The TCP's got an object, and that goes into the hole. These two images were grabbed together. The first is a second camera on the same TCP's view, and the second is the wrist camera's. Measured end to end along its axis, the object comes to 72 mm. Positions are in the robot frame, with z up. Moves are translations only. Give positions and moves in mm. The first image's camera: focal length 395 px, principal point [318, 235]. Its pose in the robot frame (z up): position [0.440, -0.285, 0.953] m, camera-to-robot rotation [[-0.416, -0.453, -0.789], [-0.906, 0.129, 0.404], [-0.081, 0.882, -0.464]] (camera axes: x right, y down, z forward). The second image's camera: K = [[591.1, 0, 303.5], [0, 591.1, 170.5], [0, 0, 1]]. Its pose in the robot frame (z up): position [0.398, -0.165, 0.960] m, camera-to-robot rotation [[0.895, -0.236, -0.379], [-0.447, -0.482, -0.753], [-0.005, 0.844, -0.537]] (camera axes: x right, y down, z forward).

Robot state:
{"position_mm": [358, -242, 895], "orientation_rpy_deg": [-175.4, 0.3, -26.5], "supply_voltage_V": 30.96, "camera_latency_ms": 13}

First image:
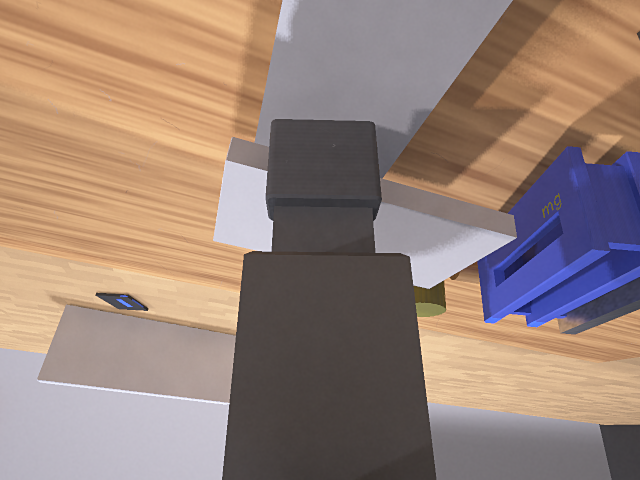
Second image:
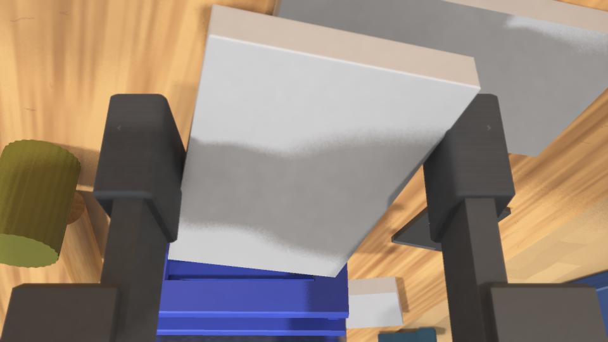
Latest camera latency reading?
13 ms
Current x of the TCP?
358
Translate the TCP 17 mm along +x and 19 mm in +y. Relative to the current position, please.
[17, 19, 0]
